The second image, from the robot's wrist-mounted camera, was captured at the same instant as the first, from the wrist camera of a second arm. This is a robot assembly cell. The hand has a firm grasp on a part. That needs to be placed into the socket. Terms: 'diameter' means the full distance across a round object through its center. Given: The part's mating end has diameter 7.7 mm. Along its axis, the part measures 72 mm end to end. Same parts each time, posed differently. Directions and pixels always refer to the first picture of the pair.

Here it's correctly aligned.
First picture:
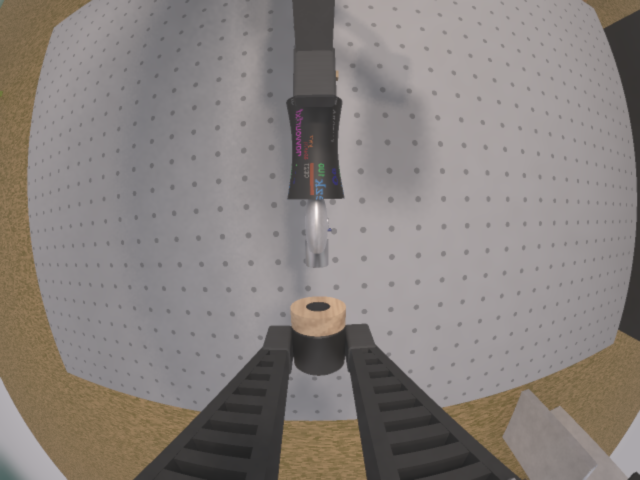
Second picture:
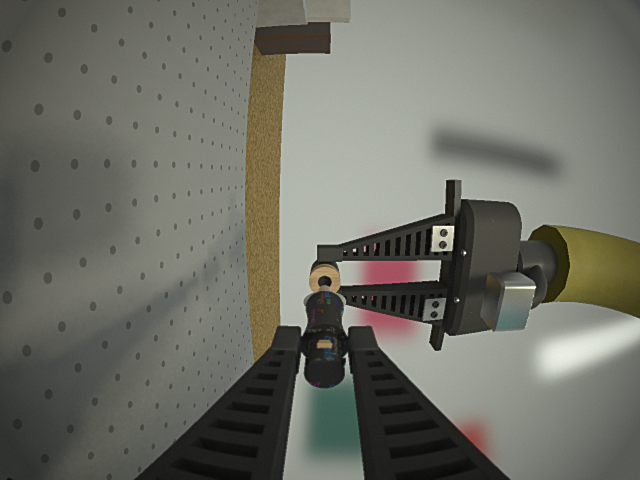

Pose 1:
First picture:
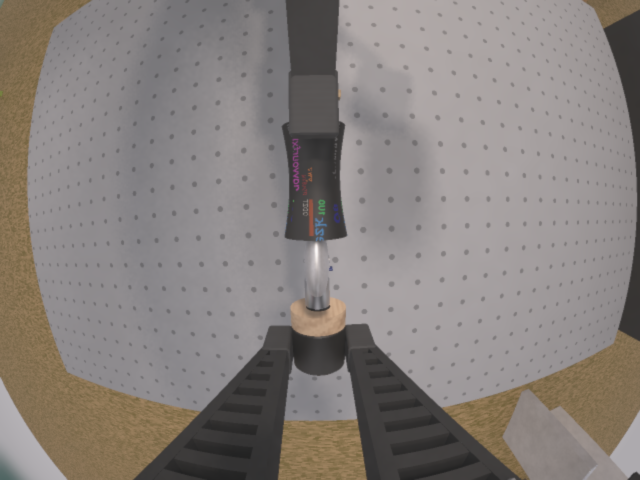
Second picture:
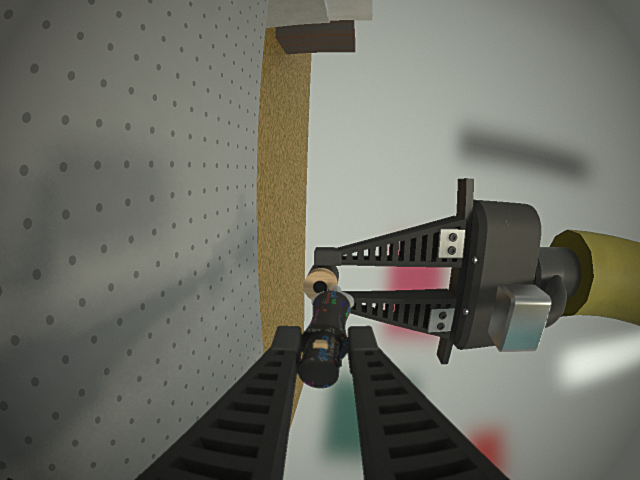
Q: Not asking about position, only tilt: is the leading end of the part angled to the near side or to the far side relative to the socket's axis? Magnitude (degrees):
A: 0 deg
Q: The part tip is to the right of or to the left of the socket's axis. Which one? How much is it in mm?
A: 0 mm
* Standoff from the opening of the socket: 4 mm

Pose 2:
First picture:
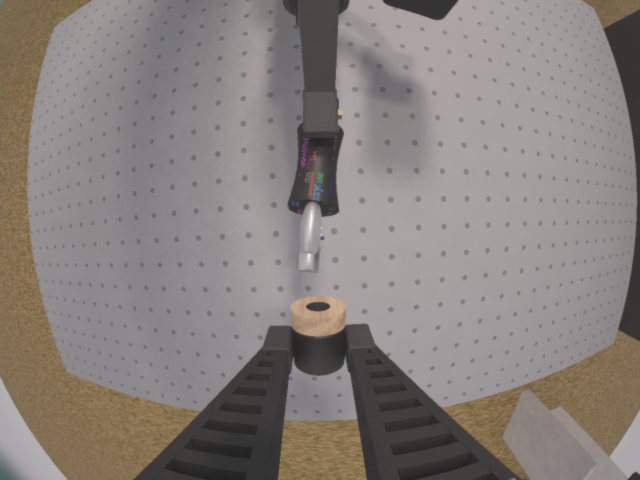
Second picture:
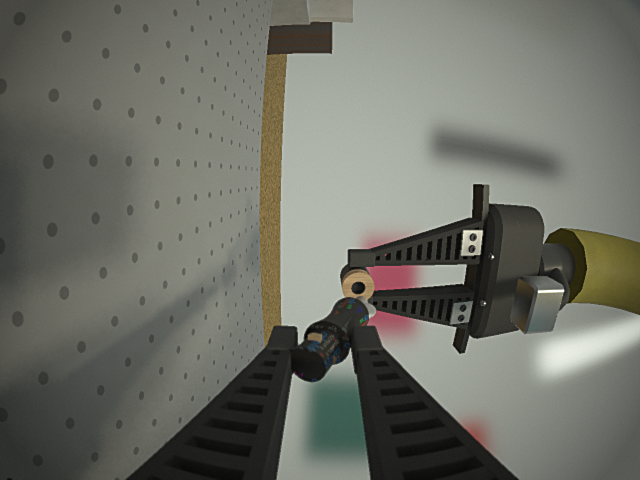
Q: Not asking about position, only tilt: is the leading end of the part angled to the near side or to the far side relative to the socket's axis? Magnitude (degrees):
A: 21 deg to the near side
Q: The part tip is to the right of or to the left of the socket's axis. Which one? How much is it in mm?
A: 3 mm left
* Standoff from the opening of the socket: 13 mm

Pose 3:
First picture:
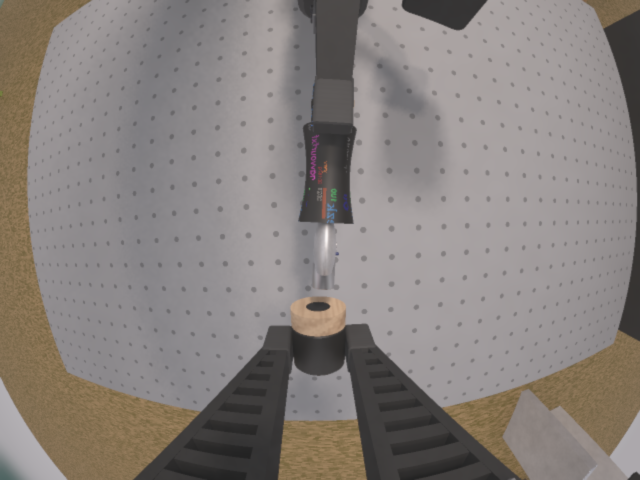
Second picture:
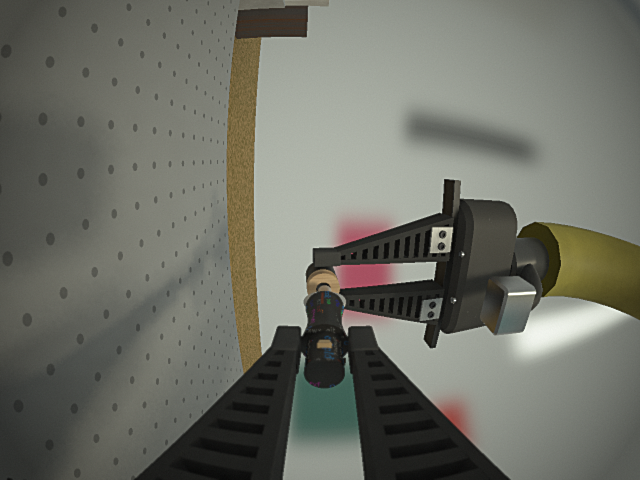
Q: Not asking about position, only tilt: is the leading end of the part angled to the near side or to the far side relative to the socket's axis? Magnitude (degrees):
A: 6 deg to the near side
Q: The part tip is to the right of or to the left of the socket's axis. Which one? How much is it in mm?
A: 2 mm right
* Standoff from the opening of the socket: 7 mm

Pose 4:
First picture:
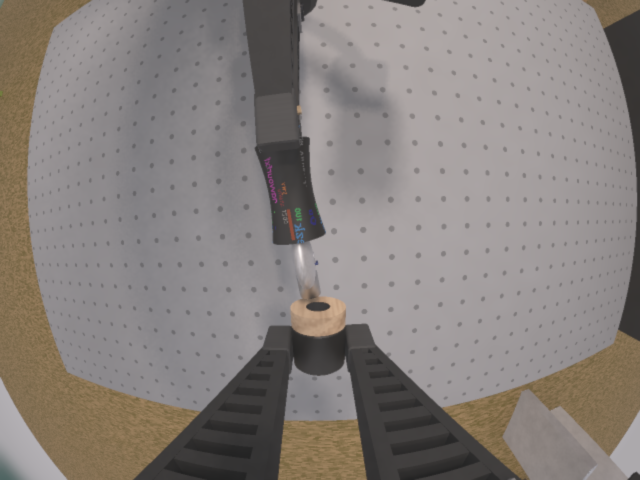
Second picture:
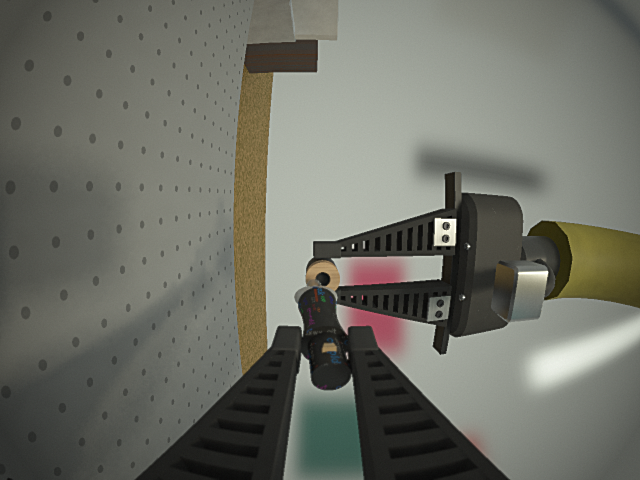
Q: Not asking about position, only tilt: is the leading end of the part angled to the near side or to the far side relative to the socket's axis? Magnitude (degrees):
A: 4 deg to the far side
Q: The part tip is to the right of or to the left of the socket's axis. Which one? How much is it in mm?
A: 3 mm left
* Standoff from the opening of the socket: 2 mm

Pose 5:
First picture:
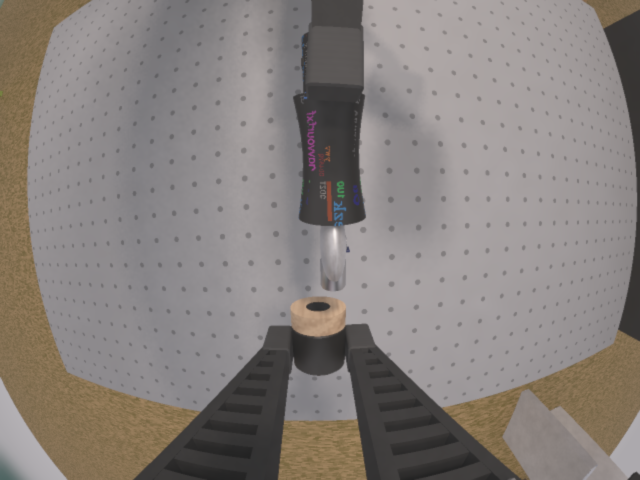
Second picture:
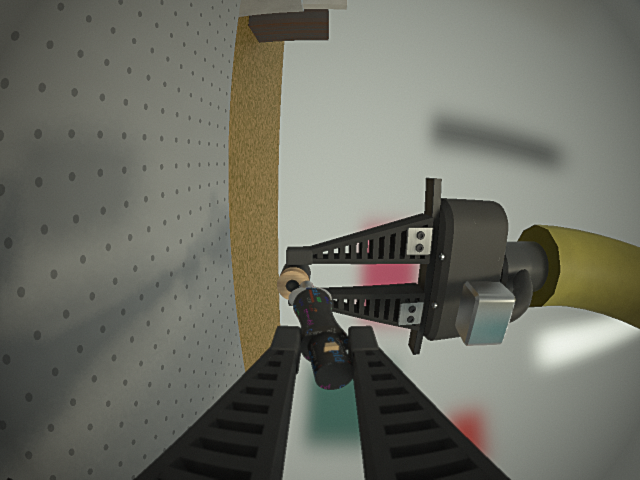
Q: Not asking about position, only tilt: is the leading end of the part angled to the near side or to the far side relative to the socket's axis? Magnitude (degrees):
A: 11 deg to the far side
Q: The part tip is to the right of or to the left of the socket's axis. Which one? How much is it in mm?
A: 5 mm right
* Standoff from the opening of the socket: 11 mm
